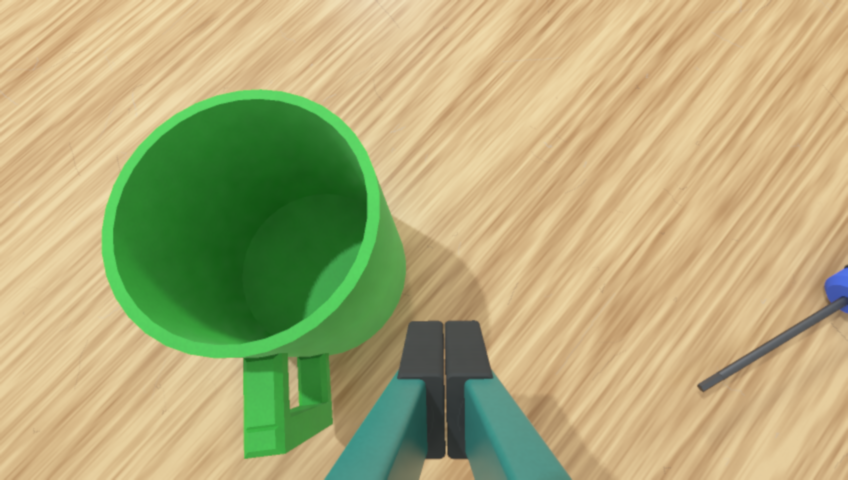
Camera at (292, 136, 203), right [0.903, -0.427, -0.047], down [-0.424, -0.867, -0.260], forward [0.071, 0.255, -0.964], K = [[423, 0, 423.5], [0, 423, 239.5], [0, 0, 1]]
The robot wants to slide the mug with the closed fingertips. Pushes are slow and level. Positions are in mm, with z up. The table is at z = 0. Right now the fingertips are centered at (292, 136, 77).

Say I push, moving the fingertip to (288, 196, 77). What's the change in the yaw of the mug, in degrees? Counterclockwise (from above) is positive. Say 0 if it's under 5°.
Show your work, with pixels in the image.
The push goes from (444, 353) to (354, 184).
In the image, it goes mostly up.
The center of mass is at (297, 266). Projected to the push's height, it's at (255, 240).
The push's line passes right of the center of mass.
Pushing up, right of the center of mass, turns it counterclockwise.
Answer: 34

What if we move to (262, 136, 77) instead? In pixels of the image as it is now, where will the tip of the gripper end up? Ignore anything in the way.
(349, 400)

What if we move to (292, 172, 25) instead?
(407, 275)
